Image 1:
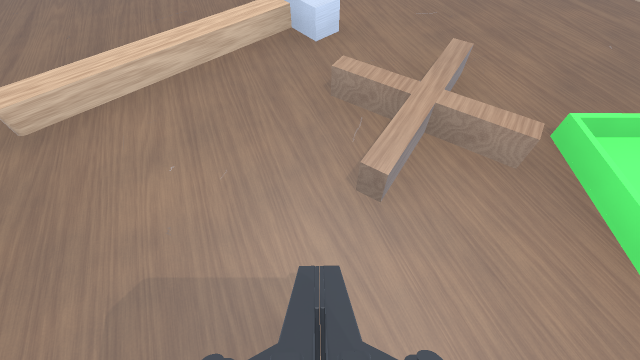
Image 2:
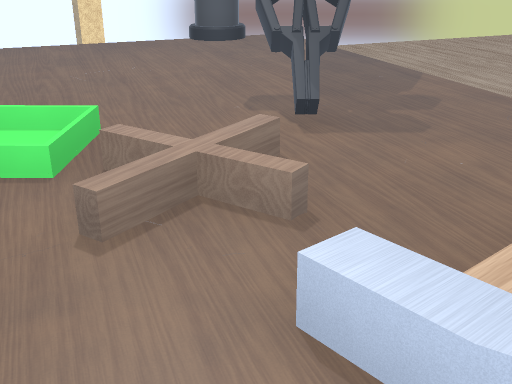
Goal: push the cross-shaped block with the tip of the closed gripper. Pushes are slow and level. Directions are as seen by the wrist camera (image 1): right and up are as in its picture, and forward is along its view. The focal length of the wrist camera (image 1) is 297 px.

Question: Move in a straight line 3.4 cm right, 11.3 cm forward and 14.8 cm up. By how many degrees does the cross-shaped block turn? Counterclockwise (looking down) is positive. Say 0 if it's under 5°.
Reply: -32

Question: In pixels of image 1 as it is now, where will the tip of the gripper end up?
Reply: [363, 49]

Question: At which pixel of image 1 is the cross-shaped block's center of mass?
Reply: [422, 107]

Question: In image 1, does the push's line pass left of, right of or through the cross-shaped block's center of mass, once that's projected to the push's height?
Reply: Left of it
